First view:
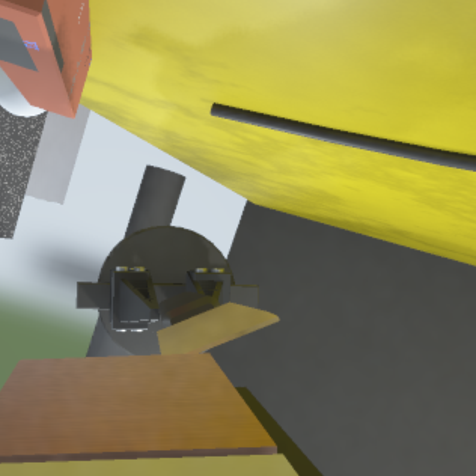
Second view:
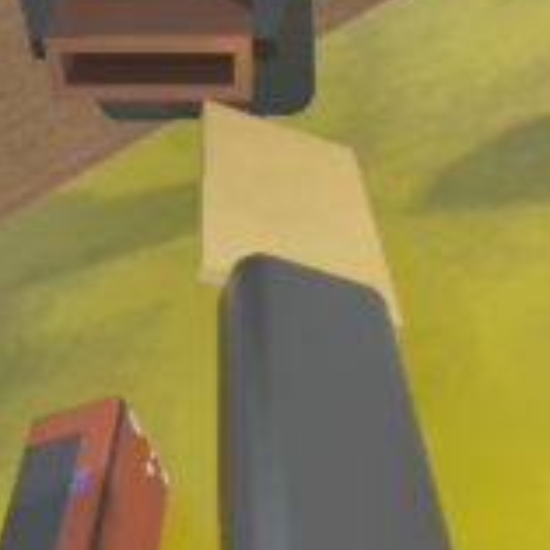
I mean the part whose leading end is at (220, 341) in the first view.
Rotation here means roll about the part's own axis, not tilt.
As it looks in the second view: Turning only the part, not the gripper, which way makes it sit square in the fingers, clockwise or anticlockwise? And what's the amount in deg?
23 degrees anticlockwise
